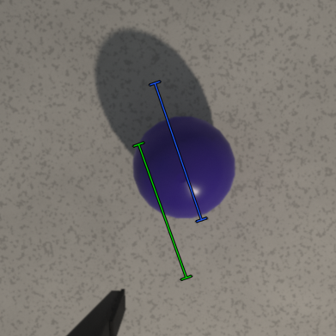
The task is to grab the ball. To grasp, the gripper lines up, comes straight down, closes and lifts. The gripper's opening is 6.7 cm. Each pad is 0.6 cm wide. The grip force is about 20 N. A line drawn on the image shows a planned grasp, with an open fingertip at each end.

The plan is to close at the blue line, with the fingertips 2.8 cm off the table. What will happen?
It's held firmly, and lifts cleanly.
